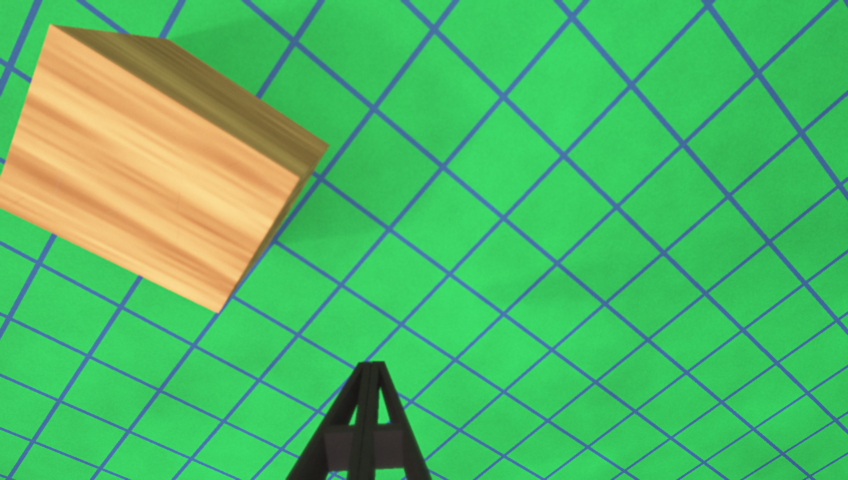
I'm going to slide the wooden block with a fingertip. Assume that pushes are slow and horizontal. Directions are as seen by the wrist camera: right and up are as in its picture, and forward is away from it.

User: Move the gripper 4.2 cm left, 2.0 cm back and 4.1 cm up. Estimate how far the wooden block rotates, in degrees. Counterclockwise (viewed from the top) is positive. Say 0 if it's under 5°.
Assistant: -12

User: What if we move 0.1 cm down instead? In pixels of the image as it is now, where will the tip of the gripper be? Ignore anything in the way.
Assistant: (372, 373)

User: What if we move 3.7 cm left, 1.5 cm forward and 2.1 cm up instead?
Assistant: (267, 295)

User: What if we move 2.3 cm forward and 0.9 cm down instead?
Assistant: (380, 376)

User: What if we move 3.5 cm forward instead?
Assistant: (384, 341)

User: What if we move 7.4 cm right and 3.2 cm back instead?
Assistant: (688, 419)
